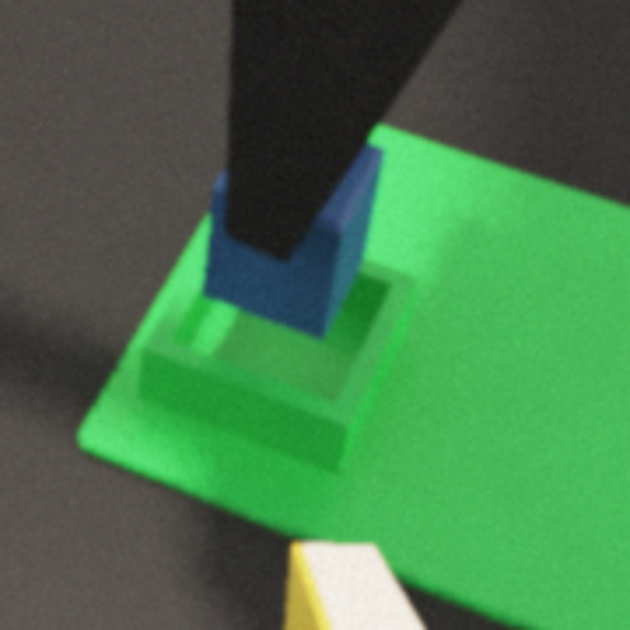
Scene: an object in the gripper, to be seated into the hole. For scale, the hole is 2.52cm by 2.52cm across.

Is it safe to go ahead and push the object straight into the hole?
Yes. It's lined up and straight, so slide it straight in.

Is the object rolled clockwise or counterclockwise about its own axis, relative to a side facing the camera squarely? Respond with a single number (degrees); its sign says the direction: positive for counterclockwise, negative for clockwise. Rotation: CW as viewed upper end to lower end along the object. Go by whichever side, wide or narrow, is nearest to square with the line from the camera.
-14

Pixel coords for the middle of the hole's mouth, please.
[283, 311]

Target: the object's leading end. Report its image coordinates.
[283, 279]

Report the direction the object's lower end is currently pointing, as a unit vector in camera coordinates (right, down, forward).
[0.00, 0.73, 0.68]

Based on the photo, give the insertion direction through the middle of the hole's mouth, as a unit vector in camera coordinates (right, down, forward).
[0.00, 0.73, 0.68]

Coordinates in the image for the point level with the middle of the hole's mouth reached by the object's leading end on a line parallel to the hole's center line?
[277, 314]
